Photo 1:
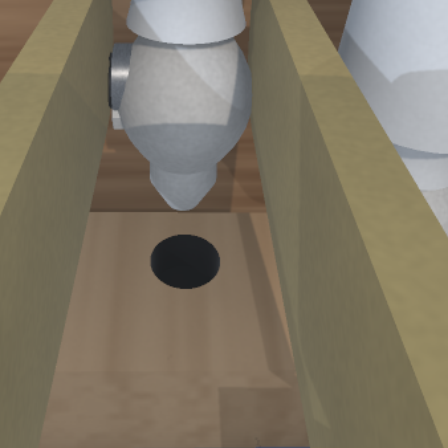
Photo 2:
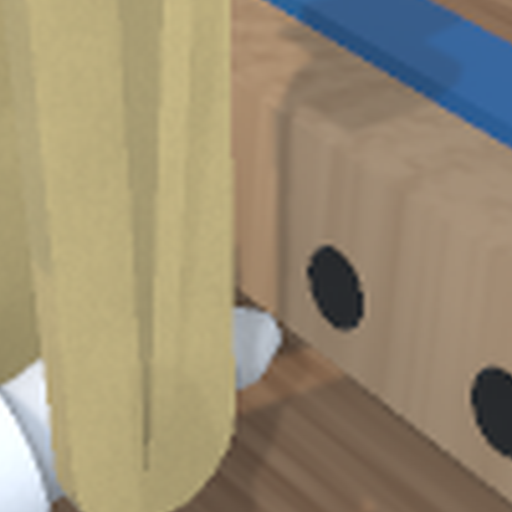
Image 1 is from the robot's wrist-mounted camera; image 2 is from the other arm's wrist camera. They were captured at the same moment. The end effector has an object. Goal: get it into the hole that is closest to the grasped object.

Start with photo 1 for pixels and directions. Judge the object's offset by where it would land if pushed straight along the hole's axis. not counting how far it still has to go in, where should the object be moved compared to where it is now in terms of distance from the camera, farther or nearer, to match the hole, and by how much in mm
nearer, 2.1 mm
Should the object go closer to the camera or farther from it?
Closer
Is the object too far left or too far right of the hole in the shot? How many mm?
Left, 0.7 mm
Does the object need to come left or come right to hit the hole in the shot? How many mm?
Right, 0.7 mm
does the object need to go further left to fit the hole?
no
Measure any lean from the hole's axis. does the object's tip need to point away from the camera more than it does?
yes
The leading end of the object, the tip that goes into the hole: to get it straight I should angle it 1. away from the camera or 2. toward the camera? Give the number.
1
